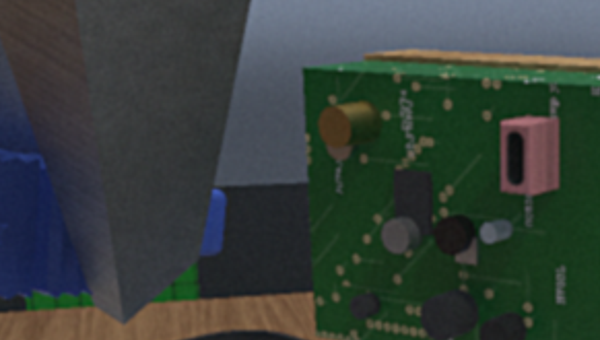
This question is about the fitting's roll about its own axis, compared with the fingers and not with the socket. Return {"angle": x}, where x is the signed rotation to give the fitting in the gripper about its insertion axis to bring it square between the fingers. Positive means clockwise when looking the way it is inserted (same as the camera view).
{"angle": 21}
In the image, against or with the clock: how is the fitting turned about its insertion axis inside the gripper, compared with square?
against the clock
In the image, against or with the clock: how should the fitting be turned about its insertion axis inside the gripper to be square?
with the clock
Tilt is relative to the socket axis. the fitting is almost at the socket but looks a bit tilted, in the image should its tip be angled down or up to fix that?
its tip should be angled up.
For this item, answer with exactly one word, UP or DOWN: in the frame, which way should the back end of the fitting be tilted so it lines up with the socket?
DOWN
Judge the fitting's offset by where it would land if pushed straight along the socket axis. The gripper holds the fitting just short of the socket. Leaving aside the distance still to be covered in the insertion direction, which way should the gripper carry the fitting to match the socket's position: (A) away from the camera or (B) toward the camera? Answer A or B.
A
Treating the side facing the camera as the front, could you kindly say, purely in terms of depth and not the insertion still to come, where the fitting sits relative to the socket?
In front of it
